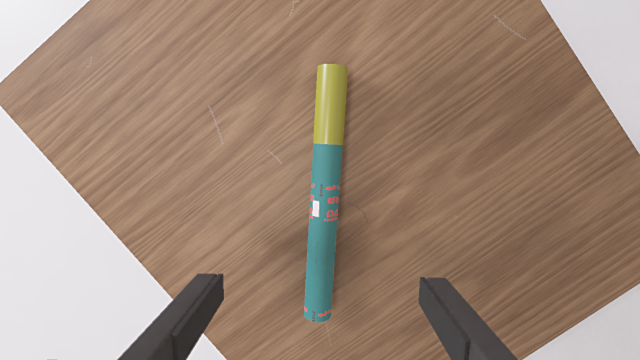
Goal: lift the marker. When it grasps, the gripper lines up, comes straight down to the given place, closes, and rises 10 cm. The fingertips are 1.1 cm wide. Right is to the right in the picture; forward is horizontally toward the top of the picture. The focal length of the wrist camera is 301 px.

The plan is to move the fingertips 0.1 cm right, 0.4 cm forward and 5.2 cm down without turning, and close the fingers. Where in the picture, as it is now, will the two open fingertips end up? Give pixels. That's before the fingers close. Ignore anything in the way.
(255, 236) and (392, 238)

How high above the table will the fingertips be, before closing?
0.6 cm

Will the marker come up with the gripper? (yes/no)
yes

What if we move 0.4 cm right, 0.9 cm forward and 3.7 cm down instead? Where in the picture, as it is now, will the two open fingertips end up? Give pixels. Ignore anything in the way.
(254, 236) and (406, 238)

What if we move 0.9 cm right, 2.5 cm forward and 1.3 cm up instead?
(233, 238) and (458, 242)

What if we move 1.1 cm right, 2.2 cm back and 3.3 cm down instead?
(266, 295) and (417, 298)

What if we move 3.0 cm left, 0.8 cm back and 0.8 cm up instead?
(141, 317) and (346, 321)

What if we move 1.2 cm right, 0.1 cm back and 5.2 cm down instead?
(273, 244) and (410, 246)

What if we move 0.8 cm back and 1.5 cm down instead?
(235, 287) and (407, 290)

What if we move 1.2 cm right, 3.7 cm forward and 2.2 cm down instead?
(261, 187) and (433, 189)
